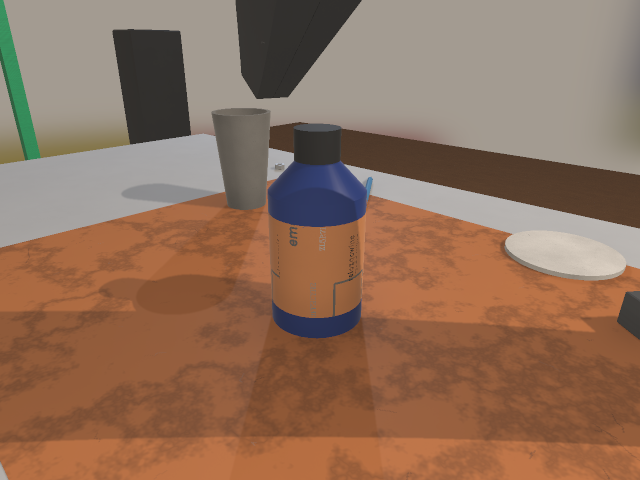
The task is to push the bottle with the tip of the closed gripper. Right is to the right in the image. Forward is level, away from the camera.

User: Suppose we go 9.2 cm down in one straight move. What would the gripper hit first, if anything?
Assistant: Nothing
